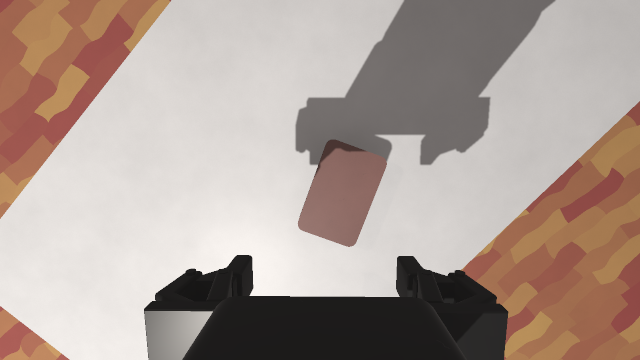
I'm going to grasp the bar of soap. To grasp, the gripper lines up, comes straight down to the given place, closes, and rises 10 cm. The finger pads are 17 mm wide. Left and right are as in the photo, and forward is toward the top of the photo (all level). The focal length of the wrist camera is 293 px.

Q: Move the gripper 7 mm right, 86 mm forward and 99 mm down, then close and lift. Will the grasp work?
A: No

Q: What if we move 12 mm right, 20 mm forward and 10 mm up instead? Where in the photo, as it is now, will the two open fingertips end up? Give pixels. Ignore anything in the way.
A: (271, 243) and (427, 244)

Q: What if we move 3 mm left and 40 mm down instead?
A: (262, 245) and (377, 246)
